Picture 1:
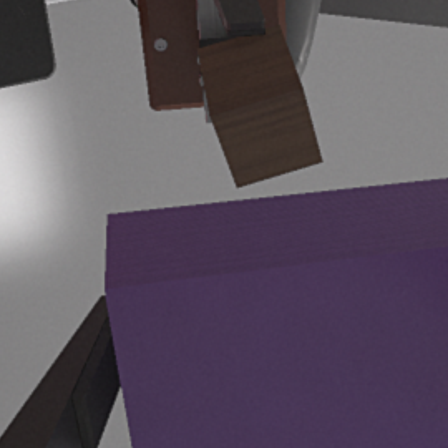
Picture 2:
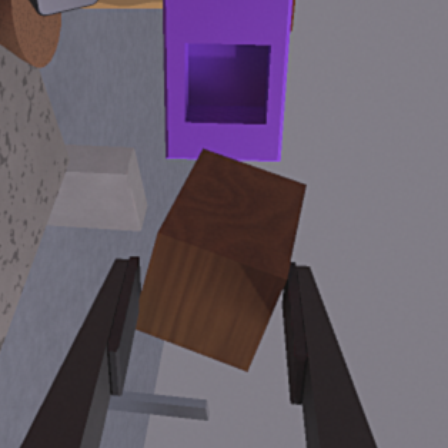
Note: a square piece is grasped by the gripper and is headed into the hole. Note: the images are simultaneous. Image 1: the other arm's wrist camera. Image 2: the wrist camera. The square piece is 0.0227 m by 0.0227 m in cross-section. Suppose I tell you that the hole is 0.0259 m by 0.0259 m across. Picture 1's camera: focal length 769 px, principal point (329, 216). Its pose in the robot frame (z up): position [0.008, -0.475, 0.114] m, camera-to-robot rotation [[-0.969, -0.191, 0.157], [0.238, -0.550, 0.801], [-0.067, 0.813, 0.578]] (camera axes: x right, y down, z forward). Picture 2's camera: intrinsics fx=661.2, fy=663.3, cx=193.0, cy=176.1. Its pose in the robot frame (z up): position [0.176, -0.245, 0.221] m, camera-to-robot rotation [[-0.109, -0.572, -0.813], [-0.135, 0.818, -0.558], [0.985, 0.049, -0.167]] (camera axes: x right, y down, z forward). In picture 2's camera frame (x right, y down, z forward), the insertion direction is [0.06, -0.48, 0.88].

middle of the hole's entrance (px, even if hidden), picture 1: (328, 294)
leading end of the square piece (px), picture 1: (268, 140)
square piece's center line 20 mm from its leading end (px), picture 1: (256, 97)
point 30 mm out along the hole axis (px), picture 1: (293, 205)
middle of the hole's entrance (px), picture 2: (226, 85)
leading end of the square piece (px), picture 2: (239, 209)
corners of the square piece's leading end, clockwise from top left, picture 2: (202, 148), (306, 184), (273, 267), (178, 232)
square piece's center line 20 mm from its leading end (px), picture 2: (219, 263)
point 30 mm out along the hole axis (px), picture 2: (224, 125)
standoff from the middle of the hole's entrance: 70.5 mm
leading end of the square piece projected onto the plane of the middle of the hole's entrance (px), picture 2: (239, 90)
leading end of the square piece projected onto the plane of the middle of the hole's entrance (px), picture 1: (337, 312)
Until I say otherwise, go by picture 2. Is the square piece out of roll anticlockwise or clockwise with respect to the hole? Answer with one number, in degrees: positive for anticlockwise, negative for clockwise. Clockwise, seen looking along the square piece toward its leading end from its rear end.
-14
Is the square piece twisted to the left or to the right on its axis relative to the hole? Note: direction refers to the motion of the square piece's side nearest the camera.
right
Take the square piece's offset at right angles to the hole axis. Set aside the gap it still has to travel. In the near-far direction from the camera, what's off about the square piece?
It's too far from the camera.
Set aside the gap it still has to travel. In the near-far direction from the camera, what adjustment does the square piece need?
Move it nearer the camera.
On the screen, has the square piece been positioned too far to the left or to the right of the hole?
It has been positioned too far to the right.
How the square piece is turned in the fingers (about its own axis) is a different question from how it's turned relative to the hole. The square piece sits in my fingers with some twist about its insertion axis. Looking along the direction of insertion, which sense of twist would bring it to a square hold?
Counterclockwise
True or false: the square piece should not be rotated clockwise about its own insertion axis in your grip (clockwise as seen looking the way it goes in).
True
